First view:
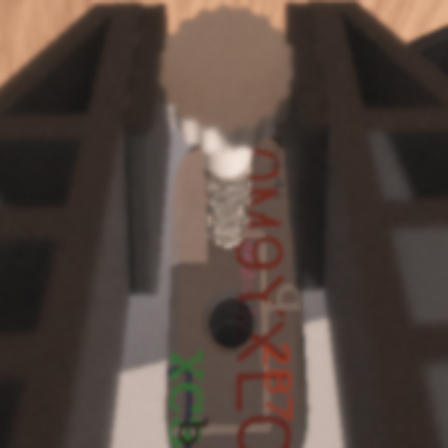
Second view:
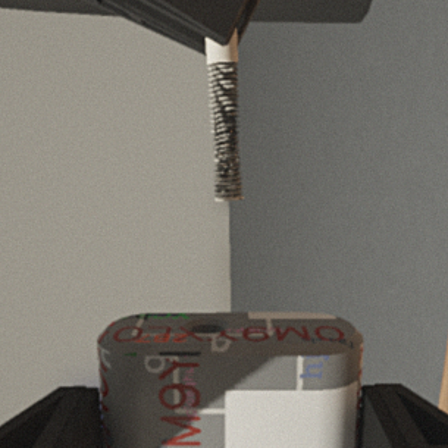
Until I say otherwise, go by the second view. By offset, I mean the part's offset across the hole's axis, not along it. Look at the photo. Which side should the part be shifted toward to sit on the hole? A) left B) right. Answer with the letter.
A

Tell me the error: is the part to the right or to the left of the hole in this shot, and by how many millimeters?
To the right, 3.3 millimeters

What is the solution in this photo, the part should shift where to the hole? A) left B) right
A

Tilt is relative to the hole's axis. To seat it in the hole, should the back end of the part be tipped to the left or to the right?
right

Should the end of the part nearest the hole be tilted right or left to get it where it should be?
left

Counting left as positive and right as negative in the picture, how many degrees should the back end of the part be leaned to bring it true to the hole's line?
-2°
